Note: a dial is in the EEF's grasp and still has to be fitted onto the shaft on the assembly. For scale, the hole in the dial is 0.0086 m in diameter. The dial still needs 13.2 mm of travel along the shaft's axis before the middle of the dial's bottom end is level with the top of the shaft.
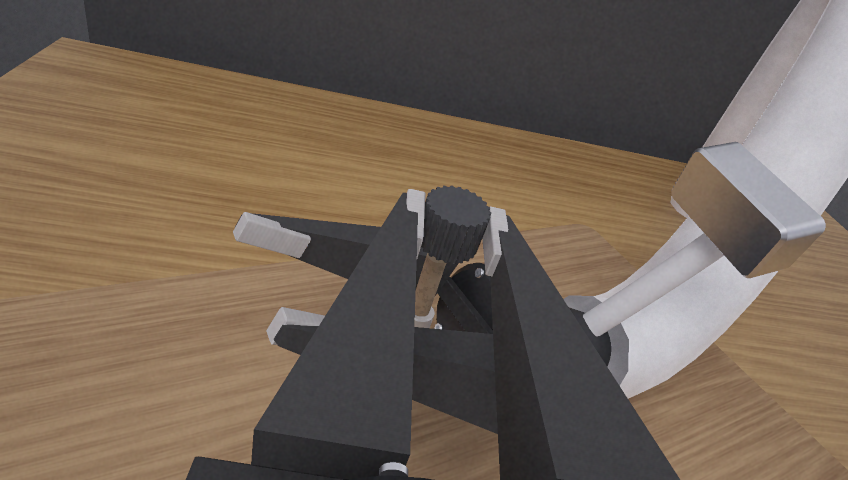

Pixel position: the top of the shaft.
(437, 256)
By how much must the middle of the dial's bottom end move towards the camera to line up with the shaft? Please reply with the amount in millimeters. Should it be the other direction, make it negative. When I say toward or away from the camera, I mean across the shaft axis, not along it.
-7.3
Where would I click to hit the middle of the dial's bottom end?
(446, 241)
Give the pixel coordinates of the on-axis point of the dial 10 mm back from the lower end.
(453, 220)
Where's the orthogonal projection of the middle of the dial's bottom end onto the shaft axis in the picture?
(446, 229)
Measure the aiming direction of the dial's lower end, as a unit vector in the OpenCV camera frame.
[-0.23, 0.75, 0.62]
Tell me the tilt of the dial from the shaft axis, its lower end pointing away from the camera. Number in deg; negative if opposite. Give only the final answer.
+2
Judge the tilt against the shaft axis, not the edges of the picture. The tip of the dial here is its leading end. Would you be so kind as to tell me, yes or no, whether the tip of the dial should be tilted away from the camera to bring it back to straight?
No
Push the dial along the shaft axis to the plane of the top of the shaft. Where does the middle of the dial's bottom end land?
(437, 268)
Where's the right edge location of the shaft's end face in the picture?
(447, 259)
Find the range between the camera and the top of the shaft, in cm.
20.7 cm
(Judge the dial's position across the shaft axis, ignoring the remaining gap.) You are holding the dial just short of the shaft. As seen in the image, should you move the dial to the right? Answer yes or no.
No
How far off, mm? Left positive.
-1.6 mm
